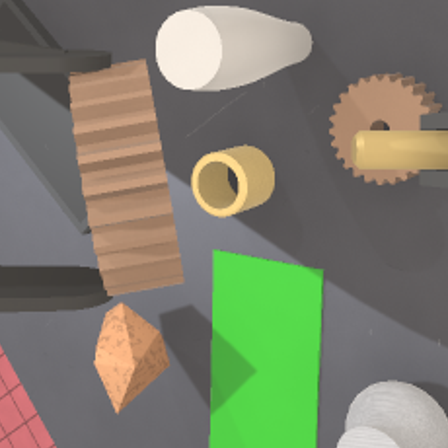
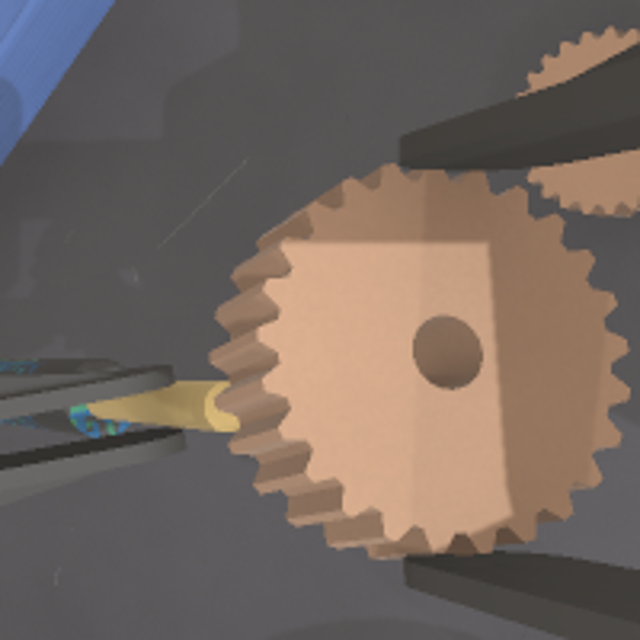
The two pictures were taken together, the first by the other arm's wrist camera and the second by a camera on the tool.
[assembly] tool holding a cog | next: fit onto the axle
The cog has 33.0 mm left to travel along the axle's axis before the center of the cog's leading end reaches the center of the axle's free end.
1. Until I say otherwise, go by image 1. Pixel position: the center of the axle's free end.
(354, 149)
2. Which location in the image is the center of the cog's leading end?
(164, 170)
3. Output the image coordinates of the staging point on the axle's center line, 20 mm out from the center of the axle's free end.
(239, 149)
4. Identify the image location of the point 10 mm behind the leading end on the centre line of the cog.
(109, 180)
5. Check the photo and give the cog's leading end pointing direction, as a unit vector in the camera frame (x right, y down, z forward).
[0.99, -0.17, 0.01]
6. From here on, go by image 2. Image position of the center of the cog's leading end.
(385, 373)
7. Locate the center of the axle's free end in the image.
(231, 407)
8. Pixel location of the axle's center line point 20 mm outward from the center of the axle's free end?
(299, 412)
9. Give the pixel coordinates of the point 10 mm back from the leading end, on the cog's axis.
(431, 358)
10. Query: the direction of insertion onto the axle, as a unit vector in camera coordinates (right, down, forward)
[-0.20, 0.03, 0.98]
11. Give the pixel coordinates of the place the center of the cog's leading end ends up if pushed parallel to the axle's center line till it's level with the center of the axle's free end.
(259, 372)
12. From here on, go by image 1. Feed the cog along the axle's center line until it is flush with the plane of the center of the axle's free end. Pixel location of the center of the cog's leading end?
(348, 170)
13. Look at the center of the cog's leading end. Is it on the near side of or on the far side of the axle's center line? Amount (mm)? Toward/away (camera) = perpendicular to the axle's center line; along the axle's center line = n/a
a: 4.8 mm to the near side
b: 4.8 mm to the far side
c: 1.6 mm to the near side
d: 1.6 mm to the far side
b
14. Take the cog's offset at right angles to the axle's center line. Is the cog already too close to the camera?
No
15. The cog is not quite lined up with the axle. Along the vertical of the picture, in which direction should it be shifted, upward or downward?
Upward
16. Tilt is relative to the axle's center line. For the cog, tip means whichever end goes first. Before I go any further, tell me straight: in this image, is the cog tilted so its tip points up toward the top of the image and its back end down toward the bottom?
Yes
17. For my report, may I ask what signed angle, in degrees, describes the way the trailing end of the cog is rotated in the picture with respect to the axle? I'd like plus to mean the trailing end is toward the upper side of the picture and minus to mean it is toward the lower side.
-10°
